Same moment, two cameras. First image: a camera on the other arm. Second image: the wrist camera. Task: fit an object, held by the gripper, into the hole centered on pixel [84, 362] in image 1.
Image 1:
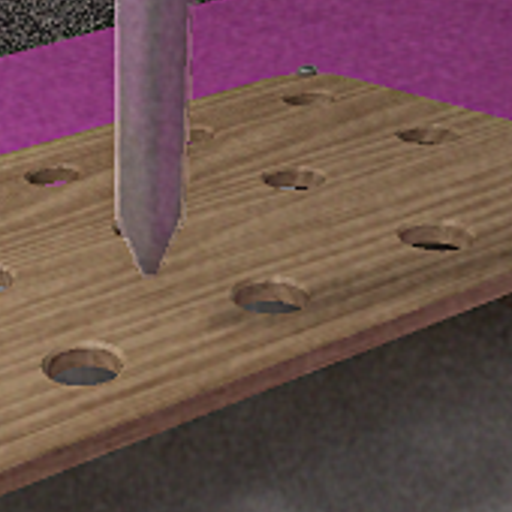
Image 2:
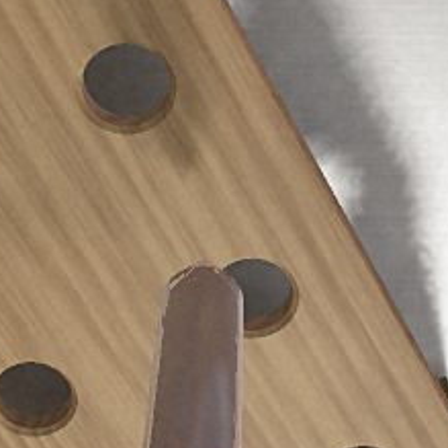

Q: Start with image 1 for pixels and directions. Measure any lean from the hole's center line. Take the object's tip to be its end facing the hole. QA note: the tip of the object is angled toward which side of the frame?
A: Left
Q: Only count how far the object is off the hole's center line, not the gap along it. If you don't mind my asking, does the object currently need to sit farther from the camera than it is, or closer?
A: closer
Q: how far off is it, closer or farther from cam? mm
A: farther, 8.1 mm
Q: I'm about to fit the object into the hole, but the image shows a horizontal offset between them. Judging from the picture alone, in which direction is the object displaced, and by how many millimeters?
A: Right, 11.4 mm.
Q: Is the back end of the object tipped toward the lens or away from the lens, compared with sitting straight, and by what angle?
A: Away from the lens, 3°
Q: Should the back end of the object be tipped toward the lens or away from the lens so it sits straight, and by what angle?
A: Toward the lens, 3°
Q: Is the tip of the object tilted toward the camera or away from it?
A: toward
